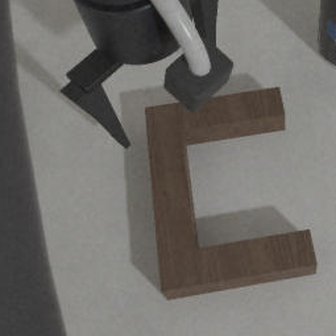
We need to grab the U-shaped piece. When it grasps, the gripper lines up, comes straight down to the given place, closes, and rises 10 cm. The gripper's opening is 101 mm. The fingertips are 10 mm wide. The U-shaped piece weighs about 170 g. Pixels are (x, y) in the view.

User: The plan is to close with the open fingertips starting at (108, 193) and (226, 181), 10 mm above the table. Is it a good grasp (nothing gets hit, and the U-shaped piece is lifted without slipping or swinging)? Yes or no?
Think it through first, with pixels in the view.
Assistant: Way in: clear.
The fingers overlap it by 17 mm from their tips.
Width at the pads: 29 mm
Once gripped, the pads press on it head-on.
Weight: about 170 g
Center of mass: (210, 190), 33 mm horizontally from the middle of where it's gripped
The pads can hold that.
Answer: Yes
